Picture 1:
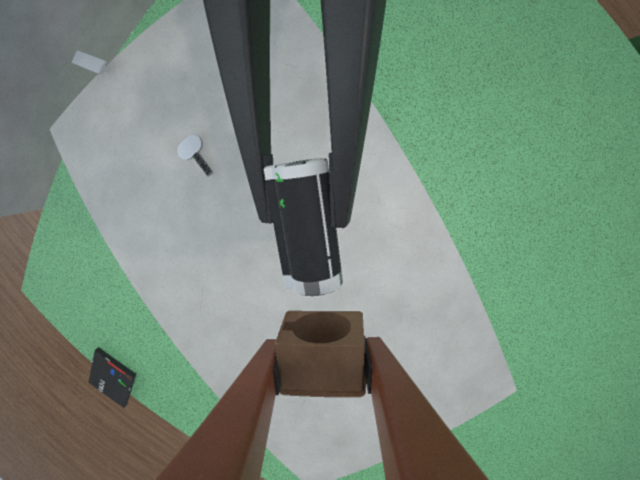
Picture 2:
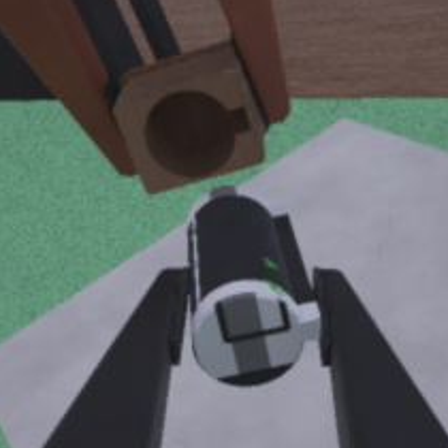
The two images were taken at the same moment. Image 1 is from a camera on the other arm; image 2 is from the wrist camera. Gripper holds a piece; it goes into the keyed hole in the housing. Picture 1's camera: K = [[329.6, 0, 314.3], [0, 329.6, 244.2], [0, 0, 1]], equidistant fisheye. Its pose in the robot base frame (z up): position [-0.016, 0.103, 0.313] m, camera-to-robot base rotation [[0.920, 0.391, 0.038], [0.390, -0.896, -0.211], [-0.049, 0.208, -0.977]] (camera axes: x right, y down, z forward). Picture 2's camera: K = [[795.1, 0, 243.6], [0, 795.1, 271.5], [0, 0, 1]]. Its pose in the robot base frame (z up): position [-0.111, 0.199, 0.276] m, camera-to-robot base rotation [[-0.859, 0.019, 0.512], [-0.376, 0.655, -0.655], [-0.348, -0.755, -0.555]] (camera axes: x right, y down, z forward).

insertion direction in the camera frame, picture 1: [0.04, 0.95, 0.31]
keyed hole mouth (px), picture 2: [190, 135]
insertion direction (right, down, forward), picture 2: [0.01, -0.50, 0.87]
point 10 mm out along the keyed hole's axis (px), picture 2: [187, 149]

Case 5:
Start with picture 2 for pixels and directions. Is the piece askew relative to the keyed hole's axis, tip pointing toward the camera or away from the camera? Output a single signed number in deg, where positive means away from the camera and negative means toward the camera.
+2

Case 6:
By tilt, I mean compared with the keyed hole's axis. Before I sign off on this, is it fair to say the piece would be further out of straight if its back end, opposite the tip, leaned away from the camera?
No
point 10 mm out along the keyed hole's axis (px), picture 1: [320, 304]
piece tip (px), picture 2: [230, 224]
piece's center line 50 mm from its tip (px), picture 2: [246, 327]
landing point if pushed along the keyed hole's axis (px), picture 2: [231, 213]
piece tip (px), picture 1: [318, 285]

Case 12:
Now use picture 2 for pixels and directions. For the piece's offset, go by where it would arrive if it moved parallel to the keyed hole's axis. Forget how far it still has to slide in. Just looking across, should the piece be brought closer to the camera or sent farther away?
closer

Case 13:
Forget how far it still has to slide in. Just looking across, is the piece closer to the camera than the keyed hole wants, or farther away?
farther away

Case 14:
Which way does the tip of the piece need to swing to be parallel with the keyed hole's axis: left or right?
right

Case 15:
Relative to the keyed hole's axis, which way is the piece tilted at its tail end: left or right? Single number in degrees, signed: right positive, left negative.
+5
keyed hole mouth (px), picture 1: [321, 326]

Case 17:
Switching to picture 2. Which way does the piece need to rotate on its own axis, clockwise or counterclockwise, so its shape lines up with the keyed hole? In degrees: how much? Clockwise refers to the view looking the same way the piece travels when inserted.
counterclockwise, 6 degrees
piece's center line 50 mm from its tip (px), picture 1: [301, 175]
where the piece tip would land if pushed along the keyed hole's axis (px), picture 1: [318, 298]

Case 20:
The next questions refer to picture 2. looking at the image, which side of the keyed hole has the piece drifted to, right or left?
right

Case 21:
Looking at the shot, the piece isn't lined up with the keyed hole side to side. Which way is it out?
Right
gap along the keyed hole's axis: 6.8 mm
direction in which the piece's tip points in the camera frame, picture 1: [0.14, 0.95, 0.29]
